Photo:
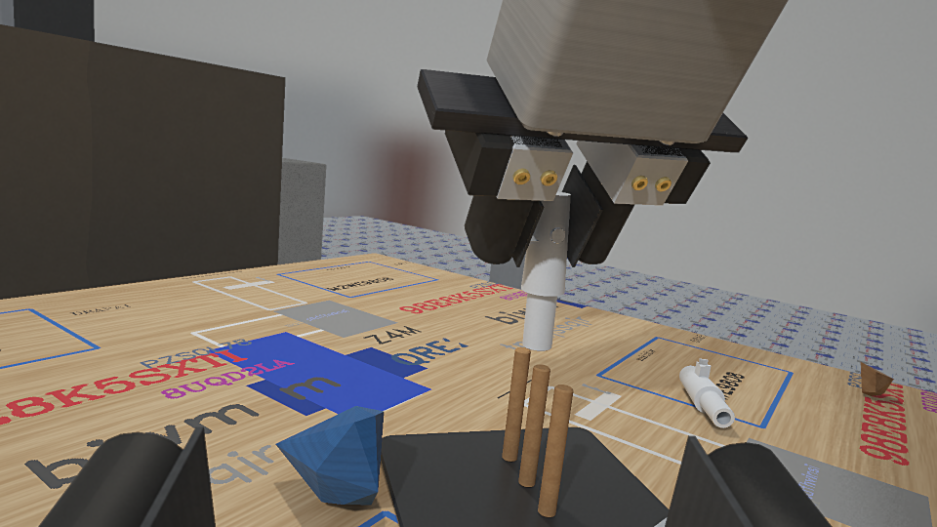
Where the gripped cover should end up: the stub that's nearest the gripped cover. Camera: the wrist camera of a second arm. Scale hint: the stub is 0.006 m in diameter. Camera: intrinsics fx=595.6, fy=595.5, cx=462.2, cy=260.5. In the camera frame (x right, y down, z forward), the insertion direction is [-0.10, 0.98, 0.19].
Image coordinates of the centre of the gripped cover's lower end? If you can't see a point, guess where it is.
(537, 346)
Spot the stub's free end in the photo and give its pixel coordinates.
(542, 366)
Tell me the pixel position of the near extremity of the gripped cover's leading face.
(536, 351)
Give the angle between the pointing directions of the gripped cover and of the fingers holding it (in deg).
30.5°
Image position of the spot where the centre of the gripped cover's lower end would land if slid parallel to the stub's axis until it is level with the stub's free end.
(534, 363)
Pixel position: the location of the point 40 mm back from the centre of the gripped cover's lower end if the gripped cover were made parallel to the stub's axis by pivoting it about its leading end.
(551, 232)
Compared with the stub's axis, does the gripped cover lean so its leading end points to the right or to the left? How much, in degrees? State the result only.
Right, 1.4°
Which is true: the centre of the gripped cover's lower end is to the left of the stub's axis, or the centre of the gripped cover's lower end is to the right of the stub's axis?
Left
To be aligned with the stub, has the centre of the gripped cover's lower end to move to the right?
Yes
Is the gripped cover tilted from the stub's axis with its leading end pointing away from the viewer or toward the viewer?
Away
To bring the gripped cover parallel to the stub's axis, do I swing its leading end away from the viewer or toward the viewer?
Toward
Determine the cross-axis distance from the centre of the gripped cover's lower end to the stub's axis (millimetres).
3.3 mm
